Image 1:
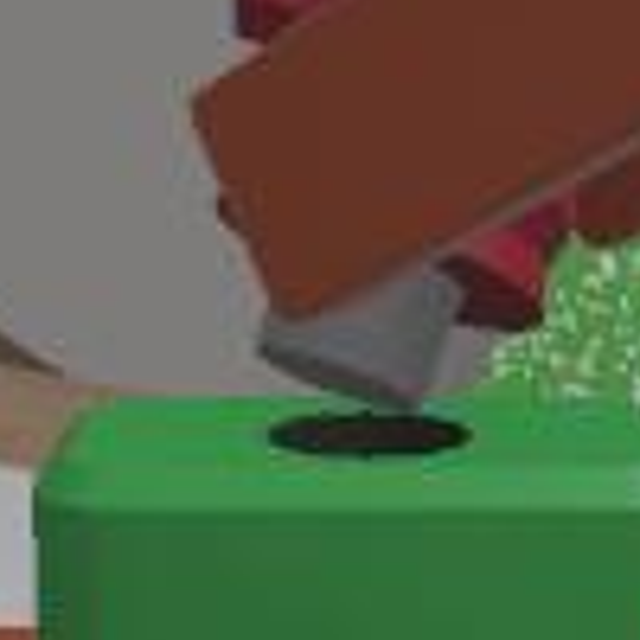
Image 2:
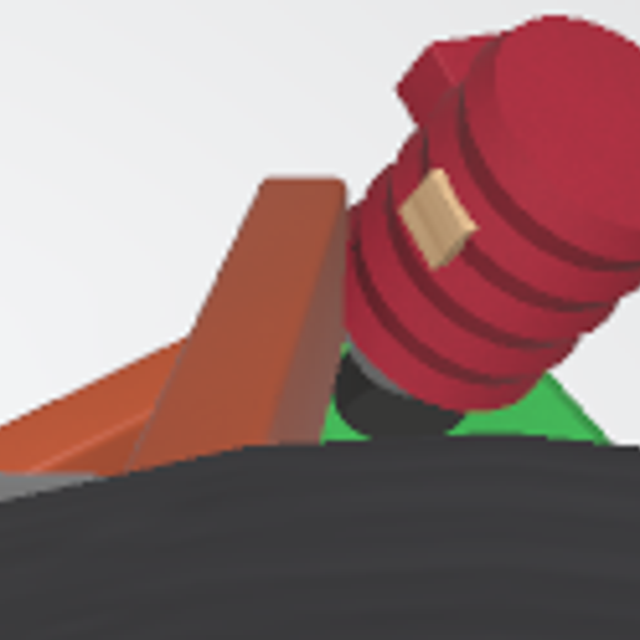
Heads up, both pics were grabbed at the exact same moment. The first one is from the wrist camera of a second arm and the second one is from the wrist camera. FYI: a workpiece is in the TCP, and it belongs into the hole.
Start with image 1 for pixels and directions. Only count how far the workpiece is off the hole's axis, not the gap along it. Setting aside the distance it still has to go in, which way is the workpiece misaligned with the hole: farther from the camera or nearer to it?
Farther

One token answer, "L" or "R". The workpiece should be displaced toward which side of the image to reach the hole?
R

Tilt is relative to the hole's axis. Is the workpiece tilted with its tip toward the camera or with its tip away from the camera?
It's tilted 23° with its tip toward the camera.

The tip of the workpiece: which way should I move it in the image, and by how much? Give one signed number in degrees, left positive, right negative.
-20°

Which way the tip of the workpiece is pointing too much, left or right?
It points too much to the left.

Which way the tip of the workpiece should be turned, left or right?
It should be turned to the right.
